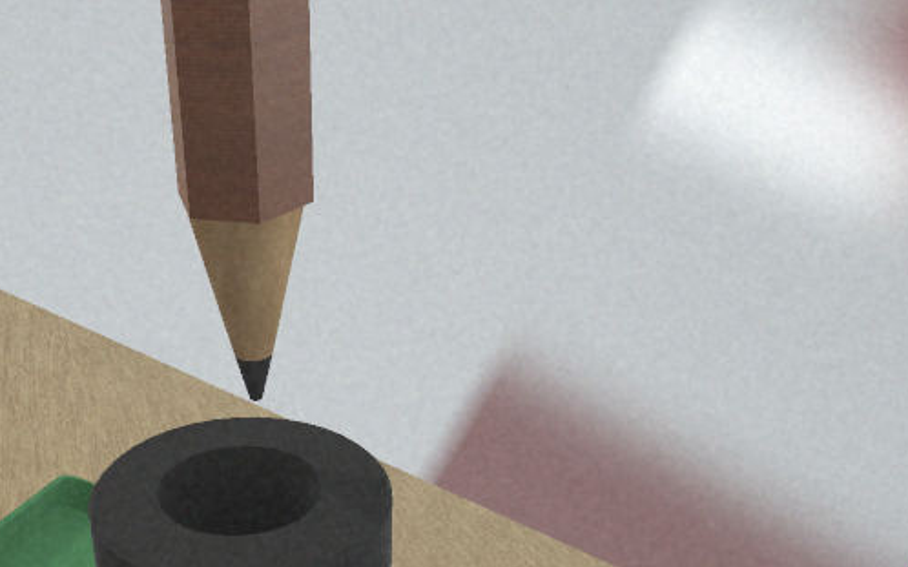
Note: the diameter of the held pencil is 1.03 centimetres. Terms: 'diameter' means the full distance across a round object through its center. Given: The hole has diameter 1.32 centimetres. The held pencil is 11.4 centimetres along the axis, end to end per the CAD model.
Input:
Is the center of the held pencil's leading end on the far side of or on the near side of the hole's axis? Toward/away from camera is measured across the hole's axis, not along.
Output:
far side
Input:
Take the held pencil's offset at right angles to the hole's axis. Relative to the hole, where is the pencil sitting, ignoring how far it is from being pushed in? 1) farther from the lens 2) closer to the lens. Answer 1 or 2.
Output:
1
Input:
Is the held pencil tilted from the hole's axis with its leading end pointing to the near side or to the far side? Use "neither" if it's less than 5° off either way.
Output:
neither
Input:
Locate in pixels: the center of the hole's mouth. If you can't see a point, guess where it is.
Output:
[239, 488]
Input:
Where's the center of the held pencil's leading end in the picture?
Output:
[256, 397]
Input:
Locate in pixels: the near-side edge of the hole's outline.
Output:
[241, 535]
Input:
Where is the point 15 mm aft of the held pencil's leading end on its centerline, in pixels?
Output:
[246, 223]
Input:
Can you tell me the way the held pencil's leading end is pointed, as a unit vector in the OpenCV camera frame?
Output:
[0.07, 0.83, 0.55]
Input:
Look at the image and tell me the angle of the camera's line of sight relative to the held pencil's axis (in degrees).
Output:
58.2
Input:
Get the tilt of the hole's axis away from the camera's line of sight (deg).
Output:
57.6
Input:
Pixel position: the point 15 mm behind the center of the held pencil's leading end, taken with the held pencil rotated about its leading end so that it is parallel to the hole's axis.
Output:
[246, 218]
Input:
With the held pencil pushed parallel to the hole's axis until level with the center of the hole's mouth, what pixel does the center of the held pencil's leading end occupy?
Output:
[259, 457]
